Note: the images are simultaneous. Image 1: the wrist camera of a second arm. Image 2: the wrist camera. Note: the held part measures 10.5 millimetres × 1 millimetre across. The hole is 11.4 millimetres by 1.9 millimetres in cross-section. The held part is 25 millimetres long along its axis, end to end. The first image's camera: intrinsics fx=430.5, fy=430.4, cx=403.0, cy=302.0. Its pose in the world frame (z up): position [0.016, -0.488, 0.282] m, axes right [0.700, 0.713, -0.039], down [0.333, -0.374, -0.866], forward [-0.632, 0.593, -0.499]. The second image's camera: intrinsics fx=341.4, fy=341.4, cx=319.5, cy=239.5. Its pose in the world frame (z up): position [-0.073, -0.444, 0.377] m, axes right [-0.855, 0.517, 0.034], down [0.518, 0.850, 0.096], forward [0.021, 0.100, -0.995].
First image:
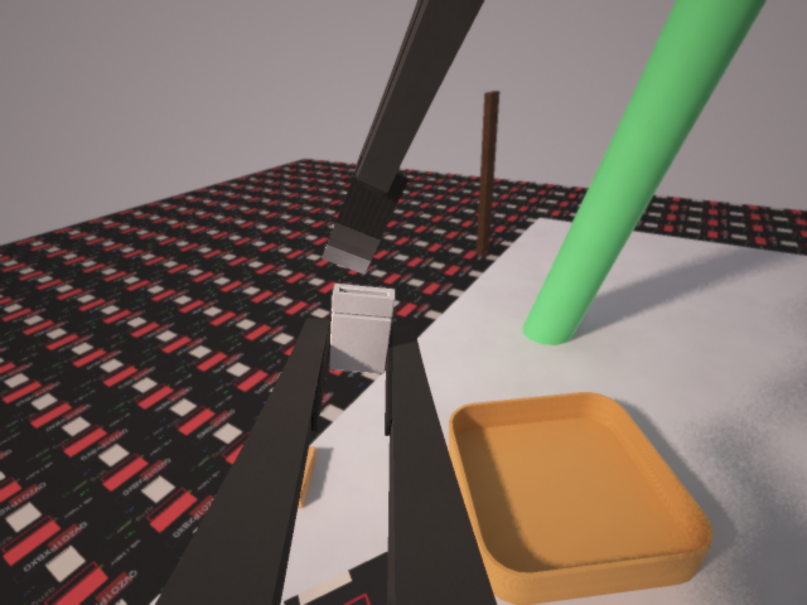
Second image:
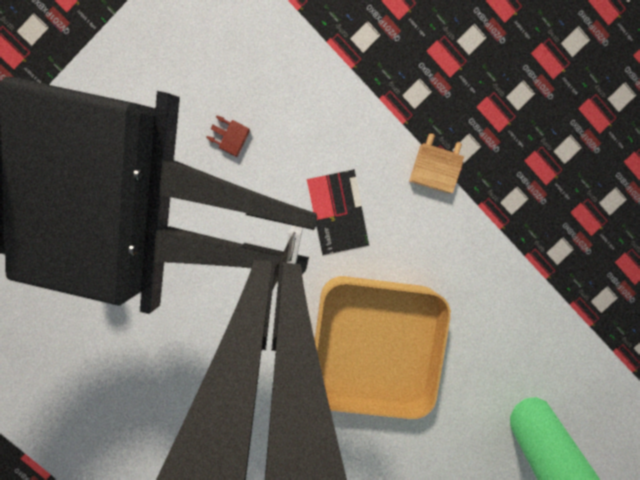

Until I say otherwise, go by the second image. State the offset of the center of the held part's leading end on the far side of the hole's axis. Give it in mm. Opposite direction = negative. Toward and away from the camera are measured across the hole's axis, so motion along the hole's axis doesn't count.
-5.3
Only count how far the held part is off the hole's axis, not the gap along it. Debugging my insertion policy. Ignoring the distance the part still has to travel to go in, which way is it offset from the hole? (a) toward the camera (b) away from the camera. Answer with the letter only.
a
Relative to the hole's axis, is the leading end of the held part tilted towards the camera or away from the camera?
Towards
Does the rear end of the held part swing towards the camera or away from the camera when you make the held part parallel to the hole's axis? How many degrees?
Towards, 17.5°
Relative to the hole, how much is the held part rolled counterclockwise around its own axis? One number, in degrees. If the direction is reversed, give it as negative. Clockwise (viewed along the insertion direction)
-0.9
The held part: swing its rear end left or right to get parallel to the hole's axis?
Right
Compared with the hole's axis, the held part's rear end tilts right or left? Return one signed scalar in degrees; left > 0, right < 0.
5.1
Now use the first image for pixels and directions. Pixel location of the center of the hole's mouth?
[364, 291]
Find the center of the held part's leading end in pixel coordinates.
[343, 265]
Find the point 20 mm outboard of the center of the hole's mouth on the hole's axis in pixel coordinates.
[371, 211]
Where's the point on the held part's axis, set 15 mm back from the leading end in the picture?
[366, 211]
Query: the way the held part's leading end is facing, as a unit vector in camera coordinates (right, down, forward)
[-0.41, 0.72, 0.56]
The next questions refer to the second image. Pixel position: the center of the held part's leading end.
[292, 242]
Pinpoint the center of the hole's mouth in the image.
[291, 250]
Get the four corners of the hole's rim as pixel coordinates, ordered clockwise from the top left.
[291, 237], [296, 238], [291, 263], [286, 262]
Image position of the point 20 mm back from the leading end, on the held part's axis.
[278, 270]
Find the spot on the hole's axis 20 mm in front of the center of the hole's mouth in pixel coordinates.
[286, 266]
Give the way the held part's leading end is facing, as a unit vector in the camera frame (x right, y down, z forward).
[0.19, -0.48, 0.85]
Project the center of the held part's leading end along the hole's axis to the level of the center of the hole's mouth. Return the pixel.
[294, 238]
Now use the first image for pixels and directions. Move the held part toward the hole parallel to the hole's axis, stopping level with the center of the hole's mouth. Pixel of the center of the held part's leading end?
[342, 288]
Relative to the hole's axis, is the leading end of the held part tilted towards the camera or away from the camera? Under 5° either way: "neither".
Away
